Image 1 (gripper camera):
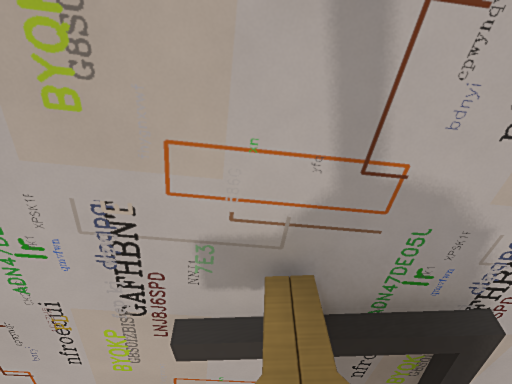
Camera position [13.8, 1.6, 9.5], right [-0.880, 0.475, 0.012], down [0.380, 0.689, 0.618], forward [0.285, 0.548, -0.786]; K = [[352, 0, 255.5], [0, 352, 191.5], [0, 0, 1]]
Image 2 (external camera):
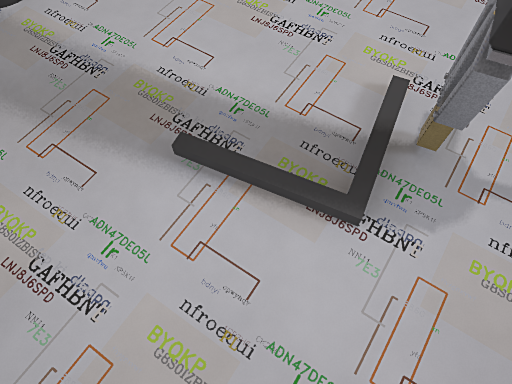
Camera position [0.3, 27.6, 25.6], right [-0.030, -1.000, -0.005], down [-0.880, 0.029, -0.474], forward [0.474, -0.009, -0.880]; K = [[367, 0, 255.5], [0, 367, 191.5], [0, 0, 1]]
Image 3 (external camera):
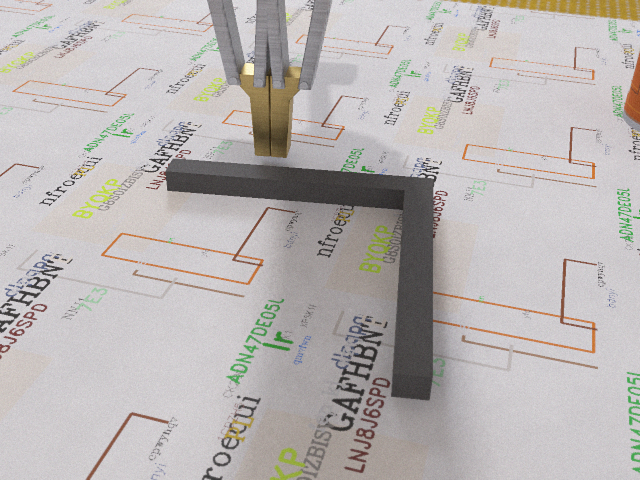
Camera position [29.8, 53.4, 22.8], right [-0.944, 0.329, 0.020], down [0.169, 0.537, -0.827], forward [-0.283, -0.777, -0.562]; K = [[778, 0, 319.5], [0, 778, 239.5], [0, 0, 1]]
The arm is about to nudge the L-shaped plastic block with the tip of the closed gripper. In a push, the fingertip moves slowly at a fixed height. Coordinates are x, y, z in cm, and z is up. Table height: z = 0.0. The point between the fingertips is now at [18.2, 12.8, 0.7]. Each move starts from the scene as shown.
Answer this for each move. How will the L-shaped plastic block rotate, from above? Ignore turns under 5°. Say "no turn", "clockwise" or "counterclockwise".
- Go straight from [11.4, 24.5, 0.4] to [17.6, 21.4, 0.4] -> no turn
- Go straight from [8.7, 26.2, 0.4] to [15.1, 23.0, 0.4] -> no turn
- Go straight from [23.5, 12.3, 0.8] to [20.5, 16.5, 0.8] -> counterclockwise
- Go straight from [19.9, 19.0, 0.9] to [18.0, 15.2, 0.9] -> clockwise
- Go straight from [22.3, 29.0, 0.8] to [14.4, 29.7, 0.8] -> counterclockwise
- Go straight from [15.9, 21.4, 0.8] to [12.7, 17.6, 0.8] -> no turn
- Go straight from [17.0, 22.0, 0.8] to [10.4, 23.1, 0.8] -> no turn
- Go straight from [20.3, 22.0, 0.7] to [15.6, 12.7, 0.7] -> clockwise
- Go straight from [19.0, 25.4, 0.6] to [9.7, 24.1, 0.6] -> counterclockwise
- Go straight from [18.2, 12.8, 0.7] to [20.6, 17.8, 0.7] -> counterclockwise
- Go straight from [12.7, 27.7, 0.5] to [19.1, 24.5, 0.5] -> clockwise
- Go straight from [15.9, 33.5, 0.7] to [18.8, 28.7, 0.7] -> clockwise
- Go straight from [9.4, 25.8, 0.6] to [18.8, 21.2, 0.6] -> no turn
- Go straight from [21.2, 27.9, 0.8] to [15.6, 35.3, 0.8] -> counterclockwise
